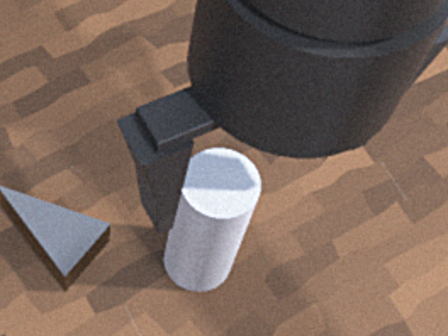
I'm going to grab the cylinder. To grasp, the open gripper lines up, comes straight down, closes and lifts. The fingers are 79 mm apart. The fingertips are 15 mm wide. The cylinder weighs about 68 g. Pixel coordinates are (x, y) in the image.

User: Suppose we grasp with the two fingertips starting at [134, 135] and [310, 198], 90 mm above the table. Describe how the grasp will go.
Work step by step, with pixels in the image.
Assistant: Way in: clear.
Between the pads: nothing. They close 9 mm short of it.
Answer: The fingers miss it, and close on air.
